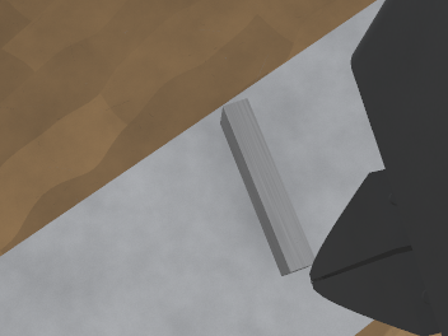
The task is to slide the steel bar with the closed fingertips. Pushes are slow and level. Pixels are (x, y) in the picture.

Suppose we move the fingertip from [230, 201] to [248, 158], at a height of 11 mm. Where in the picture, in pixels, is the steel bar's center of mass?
[264, 187]

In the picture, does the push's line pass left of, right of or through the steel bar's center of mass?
Left of it

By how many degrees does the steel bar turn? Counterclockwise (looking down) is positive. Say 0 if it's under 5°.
-13
